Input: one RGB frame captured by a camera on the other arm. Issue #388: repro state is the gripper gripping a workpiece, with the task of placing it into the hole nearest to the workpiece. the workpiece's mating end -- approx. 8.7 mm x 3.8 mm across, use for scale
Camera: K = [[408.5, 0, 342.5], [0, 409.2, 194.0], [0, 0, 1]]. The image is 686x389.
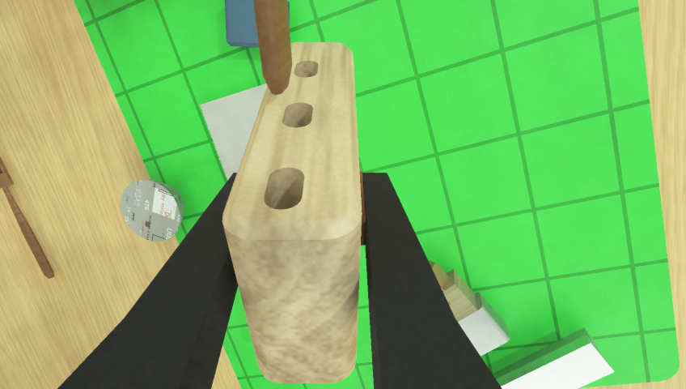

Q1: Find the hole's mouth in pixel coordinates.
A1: [298, 114]
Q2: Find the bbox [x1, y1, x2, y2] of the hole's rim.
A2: [282, 102, 312, 127]
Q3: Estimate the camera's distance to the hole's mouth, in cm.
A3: 8.3 cm
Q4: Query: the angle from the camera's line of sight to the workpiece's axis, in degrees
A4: 66.1
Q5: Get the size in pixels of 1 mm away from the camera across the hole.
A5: 2.4
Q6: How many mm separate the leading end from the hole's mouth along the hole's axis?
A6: 4 mm
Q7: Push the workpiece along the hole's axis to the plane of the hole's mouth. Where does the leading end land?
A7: [281, 107]
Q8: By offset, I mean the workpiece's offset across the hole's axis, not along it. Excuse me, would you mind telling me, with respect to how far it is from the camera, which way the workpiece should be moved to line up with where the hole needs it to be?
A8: Nearer the camera
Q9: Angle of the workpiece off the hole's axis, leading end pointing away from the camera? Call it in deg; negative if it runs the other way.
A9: 0.0
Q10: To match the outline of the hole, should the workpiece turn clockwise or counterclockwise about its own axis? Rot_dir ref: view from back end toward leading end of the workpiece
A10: counterclockwise
